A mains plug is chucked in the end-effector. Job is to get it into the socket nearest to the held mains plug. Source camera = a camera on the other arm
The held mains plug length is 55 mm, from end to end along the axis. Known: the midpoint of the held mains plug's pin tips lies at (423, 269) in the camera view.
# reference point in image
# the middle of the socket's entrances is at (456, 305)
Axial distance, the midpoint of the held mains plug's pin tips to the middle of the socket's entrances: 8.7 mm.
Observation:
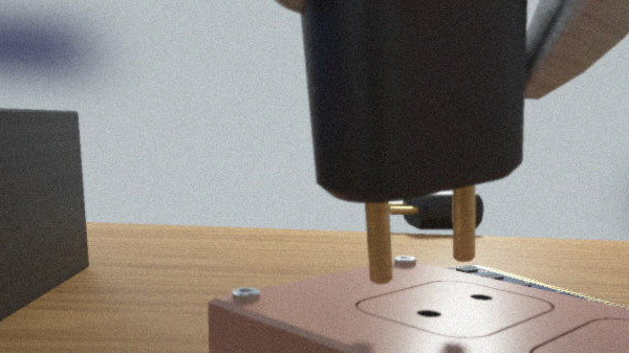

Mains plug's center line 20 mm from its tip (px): (420, 166)
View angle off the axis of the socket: 74 deg
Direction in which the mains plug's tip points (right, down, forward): [0.07, 0.92, 0.39]
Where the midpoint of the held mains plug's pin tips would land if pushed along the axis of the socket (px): (420, 312)
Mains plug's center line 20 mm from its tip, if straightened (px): (431, 164)
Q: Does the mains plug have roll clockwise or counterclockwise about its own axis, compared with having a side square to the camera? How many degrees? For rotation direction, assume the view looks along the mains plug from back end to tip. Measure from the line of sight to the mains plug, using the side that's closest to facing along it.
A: 33 deg counterclockwise
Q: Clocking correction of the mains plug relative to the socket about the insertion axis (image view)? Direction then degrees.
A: CCW 20 deg
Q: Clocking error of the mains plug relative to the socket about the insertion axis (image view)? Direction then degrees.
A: CW 20 deg
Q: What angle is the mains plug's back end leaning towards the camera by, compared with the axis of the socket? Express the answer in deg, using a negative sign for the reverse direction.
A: 8
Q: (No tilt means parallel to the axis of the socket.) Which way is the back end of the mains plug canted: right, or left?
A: It's canted left.
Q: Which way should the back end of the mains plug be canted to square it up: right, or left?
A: It should be canted right.
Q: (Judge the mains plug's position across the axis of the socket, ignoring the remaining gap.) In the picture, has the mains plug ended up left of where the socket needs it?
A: Yes
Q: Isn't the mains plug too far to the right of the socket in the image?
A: No
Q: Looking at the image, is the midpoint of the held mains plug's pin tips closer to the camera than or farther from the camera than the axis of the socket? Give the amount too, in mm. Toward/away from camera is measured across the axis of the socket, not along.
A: 7.8 mm closer
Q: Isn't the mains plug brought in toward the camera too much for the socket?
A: Yes
